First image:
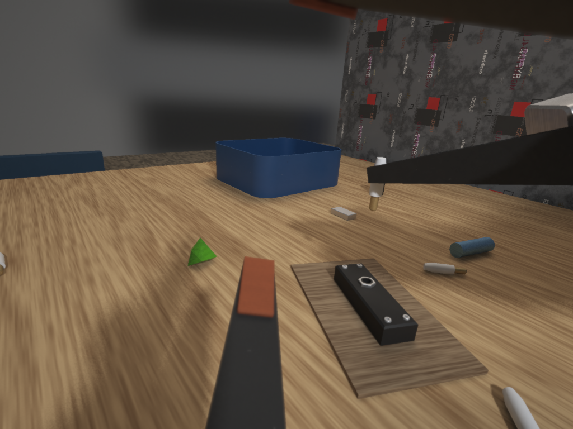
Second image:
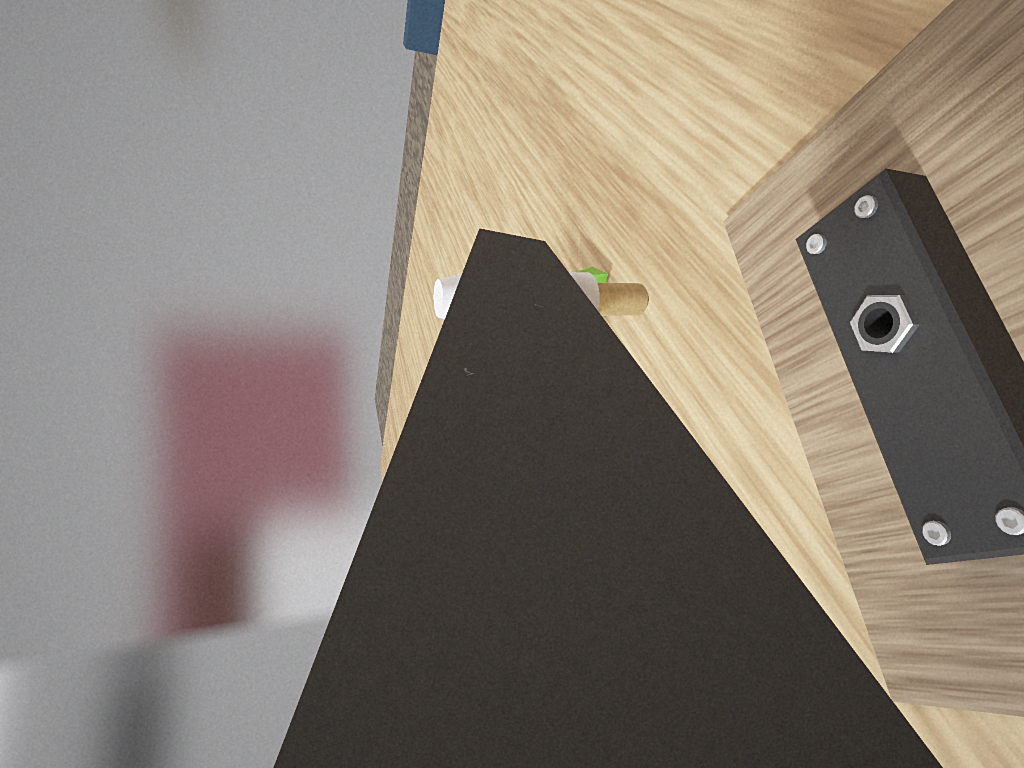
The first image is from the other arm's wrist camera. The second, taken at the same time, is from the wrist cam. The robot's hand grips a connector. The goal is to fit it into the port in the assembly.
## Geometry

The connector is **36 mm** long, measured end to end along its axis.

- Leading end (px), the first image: (372, 209)
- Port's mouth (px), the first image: (366, 280)
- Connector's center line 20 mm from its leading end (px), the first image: (377, 181)
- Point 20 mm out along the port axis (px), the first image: (371, 256)
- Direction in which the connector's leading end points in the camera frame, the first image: [-0.05, 0.92, 0.38]
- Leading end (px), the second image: (642, 299)
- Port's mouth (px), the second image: (878, 323)
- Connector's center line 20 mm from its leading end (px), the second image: (536, 299)
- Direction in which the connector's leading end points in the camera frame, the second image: [0.93, -0.05, 0.37]
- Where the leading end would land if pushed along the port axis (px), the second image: (861, 309)
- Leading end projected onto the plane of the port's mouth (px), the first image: (361, 277)
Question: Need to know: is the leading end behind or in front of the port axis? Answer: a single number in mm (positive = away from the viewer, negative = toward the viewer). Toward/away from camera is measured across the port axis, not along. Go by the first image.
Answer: 3
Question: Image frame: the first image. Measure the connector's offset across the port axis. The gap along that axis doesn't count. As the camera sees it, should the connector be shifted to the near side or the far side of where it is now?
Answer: the near side
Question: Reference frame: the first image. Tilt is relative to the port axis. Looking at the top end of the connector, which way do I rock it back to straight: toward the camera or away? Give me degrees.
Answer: Away from the camera, 2°
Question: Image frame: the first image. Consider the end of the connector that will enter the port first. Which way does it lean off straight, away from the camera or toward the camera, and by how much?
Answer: Away from the camera, 2°
